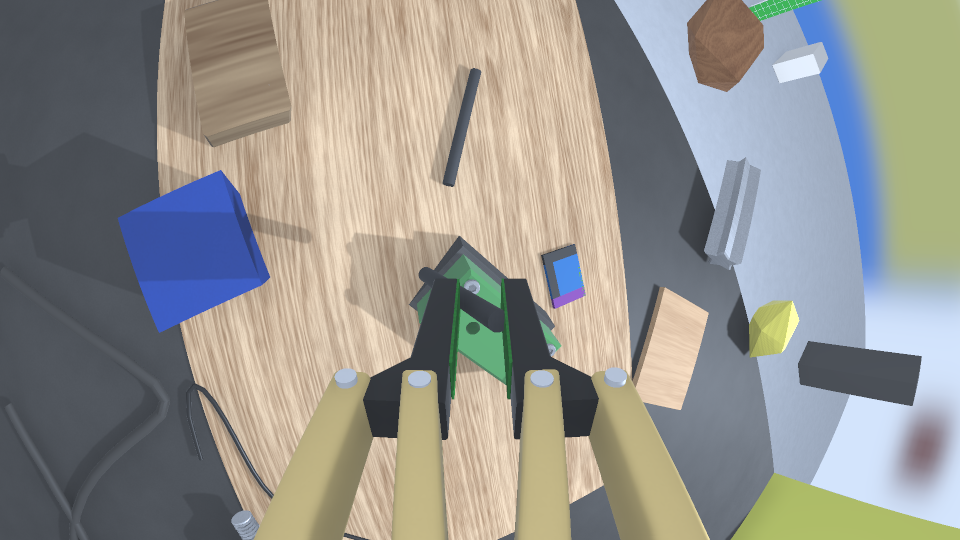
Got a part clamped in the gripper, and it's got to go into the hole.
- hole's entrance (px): [473, 328]
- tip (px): [425, 274]
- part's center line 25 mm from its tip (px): [445, 287]
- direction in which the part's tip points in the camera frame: [-0.40, -0.17, 0.90]
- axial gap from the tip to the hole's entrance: 4.9 mm
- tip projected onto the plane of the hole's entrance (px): [425, 270]
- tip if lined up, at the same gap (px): [475, 333]

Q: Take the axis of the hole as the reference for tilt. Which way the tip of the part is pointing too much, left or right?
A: It points too much to the left.

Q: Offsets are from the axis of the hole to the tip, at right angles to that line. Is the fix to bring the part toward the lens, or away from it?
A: Away from the lens, 32.8 mm.

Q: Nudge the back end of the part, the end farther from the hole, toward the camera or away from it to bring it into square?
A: Away from it

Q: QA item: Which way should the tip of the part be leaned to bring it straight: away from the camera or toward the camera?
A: The tip should be leaned 5° toward the camera.
